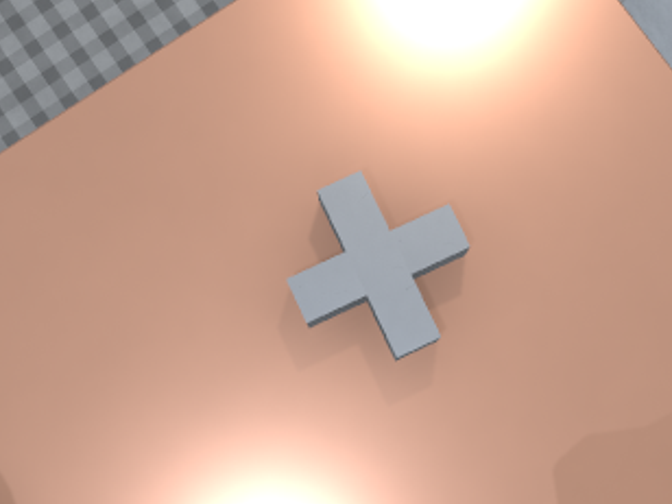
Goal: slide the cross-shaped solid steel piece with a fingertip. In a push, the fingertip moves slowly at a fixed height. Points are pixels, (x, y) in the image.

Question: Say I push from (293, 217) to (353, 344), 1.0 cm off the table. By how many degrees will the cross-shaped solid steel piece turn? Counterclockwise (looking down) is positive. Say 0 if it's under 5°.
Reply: 50
